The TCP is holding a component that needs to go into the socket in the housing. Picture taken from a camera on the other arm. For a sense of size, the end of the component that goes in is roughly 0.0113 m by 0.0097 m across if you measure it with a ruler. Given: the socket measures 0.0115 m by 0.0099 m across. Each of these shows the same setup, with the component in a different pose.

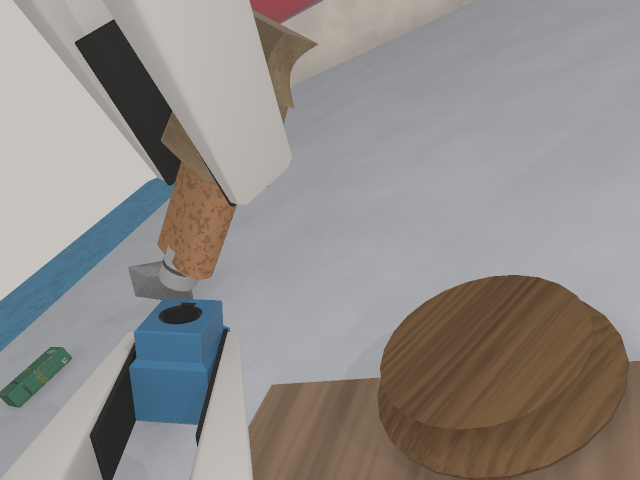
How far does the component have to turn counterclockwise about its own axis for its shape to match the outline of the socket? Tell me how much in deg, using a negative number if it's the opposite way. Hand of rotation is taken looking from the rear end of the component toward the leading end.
41.7
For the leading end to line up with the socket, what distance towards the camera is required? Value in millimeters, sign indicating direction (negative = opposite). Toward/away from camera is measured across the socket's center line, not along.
0.0
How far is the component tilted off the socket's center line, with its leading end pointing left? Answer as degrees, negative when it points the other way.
18.0
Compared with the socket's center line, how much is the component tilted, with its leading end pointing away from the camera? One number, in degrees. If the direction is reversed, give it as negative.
12.6

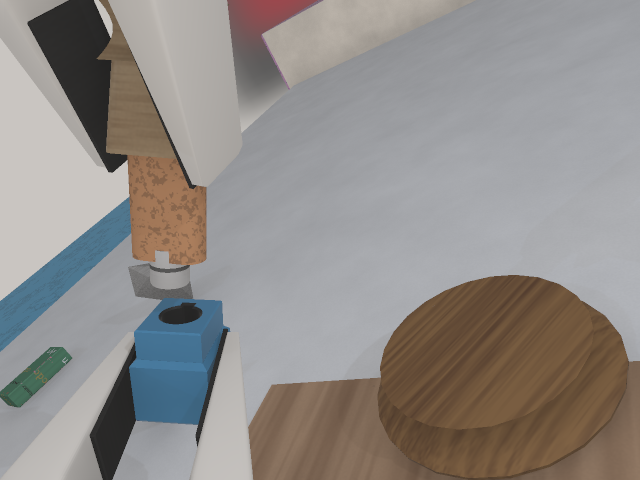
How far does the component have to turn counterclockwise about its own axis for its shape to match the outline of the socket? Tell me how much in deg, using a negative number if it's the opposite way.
2.5
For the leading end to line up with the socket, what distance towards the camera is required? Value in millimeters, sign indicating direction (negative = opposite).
0.7
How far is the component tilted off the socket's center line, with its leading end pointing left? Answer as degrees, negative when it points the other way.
2.7

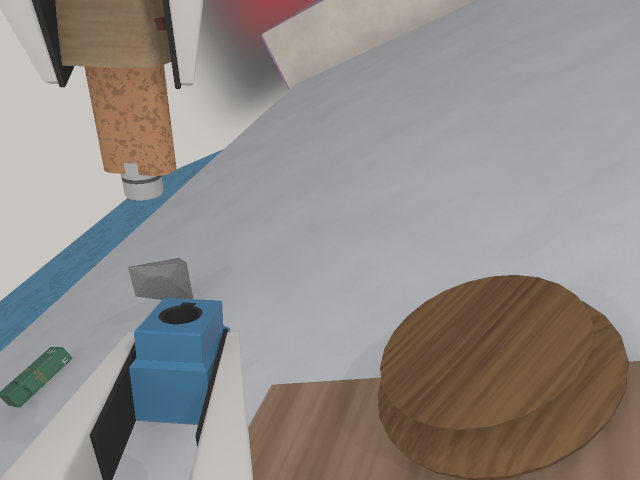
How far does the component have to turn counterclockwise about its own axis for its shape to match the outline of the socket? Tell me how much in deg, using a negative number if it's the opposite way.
3.5
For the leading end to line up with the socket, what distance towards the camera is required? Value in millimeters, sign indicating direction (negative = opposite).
13.6
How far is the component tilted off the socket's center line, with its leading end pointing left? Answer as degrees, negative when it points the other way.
-2.9
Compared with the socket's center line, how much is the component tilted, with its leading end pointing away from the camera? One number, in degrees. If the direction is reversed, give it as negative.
8.9

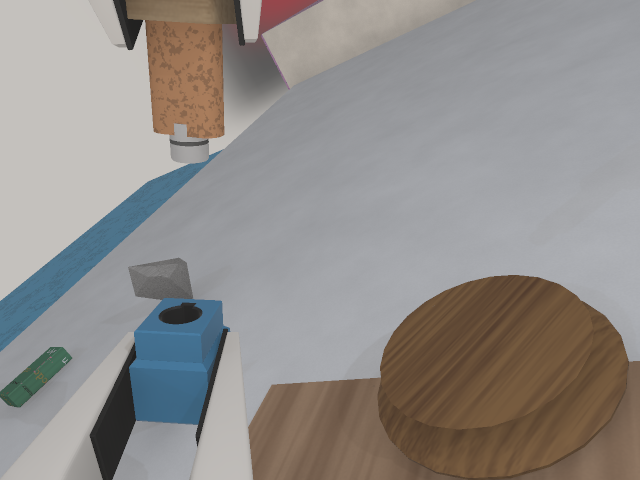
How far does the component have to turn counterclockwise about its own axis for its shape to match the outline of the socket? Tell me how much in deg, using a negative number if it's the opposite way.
8.0
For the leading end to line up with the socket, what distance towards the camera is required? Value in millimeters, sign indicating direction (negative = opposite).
12.9
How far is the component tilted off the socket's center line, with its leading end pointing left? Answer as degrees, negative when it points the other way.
0.7
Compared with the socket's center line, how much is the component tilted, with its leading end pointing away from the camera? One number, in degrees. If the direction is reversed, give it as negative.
5.9

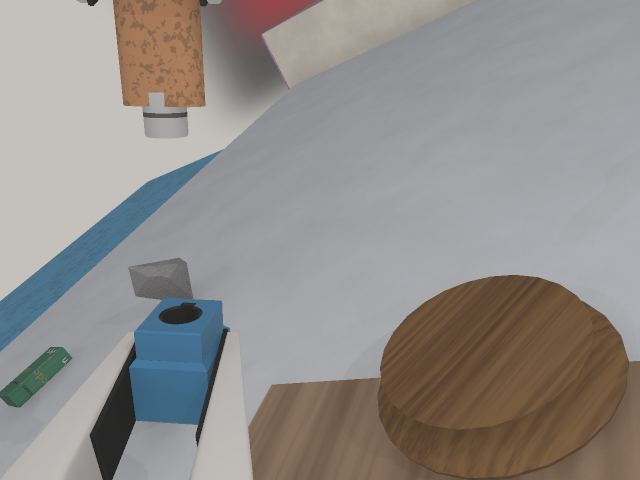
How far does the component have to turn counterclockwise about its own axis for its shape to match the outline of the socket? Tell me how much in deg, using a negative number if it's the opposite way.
0.0
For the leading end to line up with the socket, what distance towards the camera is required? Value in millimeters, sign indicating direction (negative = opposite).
0.0
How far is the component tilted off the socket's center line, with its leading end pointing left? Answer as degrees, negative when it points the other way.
0.0
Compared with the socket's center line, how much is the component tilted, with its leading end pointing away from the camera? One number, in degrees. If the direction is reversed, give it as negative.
0.0

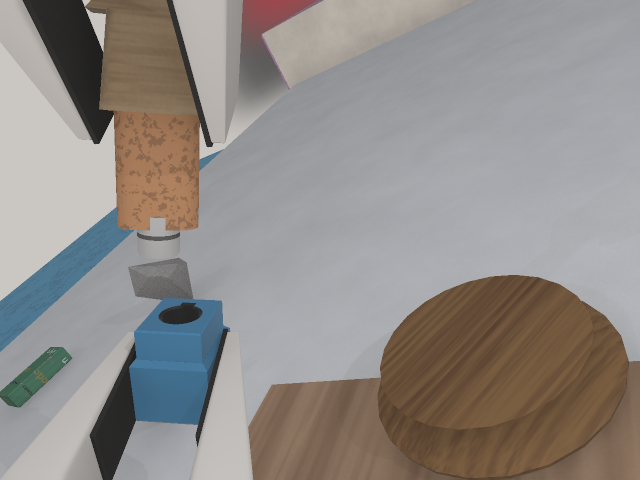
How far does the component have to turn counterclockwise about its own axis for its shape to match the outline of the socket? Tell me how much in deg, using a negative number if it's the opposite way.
-18.6
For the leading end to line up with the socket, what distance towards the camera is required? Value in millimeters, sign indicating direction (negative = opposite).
-3.3
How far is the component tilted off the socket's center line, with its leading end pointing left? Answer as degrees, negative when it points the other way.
4.0
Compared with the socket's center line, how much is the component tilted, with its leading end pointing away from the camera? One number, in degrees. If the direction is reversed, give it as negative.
-1.4

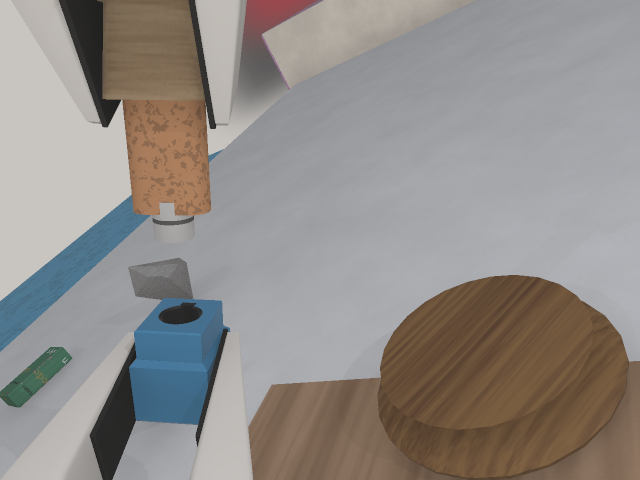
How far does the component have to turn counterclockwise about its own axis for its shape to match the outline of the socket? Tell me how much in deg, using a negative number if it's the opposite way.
-4.6
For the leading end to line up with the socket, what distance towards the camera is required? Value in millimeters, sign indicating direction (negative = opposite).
0.1
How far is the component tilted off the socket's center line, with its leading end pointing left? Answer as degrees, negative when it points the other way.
0.0
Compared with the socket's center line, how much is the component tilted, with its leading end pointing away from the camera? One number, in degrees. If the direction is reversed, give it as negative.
0.0

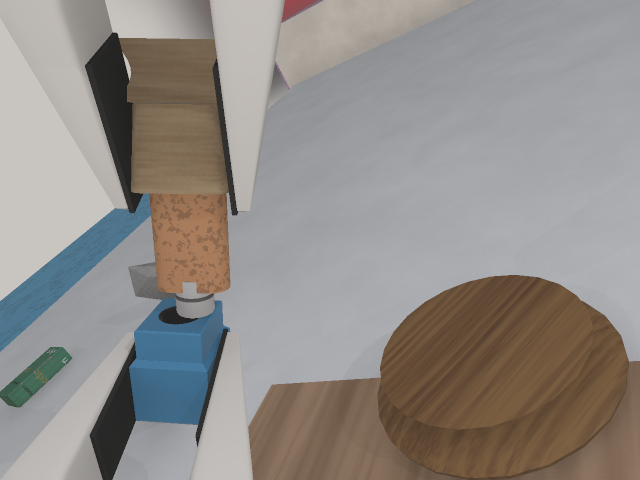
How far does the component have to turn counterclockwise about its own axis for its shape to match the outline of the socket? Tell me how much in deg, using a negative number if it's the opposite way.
-3.8
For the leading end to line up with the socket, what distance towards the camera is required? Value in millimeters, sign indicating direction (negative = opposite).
0.1
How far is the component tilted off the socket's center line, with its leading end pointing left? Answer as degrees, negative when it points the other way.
0.0
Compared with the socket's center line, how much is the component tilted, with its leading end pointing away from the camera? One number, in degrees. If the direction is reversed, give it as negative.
0.0
